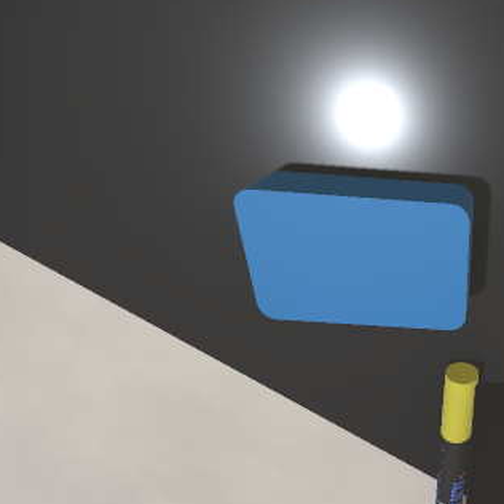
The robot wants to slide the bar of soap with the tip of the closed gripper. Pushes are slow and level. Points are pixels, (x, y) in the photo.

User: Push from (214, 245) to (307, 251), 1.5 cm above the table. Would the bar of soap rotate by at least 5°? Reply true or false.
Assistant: false
